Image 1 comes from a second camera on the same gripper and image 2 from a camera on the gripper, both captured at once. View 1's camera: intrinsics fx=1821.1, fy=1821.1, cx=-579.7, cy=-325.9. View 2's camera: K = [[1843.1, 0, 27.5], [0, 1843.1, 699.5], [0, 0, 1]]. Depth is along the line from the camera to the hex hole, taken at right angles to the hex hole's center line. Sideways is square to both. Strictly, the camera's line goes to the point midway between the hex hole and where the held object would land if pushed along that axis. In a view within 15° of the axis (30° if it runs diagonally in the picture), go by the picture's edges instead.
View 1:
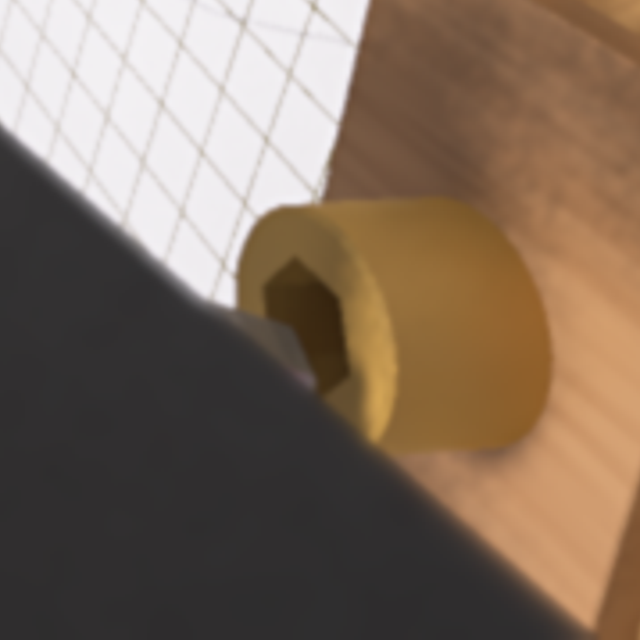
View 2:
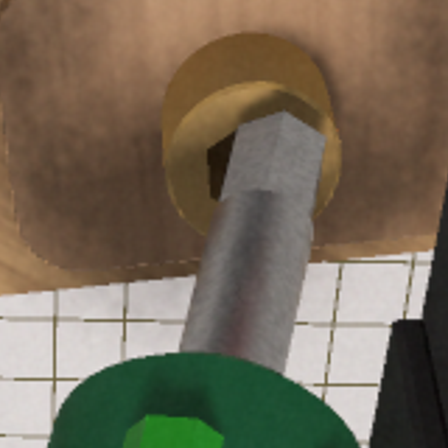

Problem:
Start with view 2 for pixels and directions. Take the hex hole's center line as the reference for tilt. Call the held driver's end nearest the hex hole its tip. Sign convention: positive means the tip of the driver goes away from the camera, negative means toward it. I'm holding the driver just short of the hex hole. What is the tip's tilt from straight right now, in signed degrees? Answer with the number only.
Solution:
-14.4
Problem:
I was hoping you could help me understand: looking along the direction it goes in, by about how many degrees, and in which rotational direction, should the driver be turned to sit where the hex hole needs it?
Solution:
7.4° counterclockwise
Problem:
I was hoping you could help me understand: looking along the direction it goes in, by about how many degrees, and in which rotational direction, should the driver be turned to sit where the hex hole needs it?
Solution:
7.4° counterclockwise
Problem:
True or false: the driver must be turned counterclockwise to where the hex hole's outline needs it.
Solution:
True
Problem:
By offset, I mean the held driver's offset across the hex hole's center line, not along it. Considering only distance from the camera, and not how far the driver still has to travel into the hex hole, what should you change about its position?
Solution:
Move it farther from the camera
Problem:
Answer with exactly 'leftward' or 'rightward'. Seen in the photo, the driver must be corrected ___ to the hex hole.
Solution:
leftward
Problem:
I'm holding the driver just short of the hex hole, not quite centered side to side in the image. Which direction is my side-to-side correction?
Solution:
Leftward.
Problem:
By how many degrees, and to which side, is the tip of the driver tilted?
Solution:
15.9° to the right
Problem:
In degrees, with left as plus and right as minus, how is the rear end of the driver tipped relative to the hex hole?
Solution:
+15.9°
